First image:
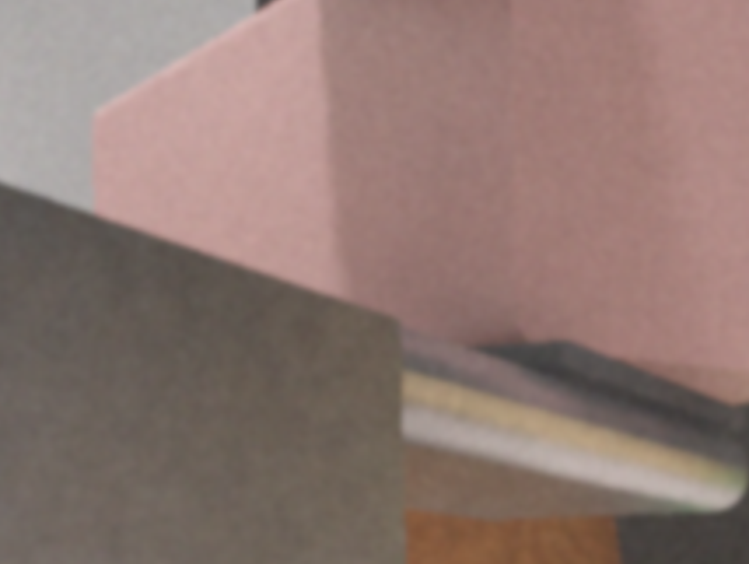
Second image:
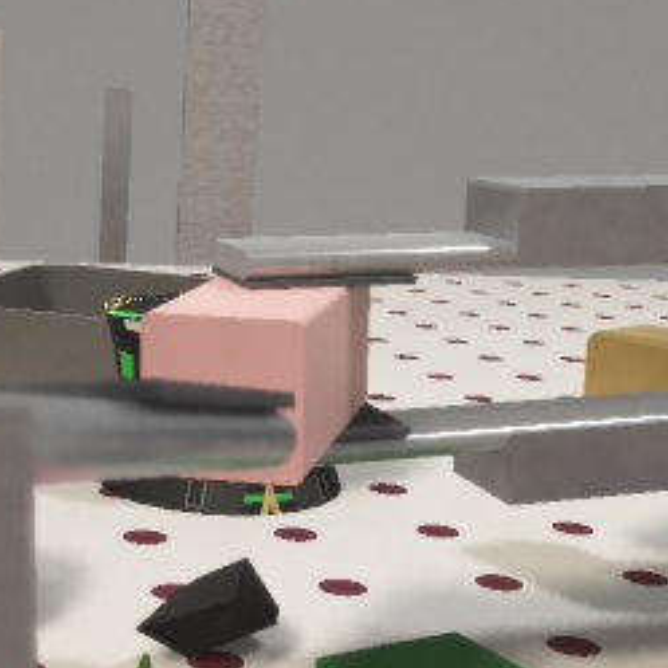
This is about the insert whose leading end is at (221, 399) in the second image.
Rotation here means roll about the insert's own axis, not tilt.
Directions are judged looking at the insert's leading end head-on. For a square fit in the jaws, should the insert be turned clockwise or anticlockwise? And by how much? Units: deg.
0°
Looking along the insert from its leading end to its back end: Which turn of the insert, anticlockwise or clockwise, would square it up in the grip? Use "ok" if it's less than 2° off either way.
ok
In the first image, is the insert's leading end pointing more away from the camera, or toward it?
Away
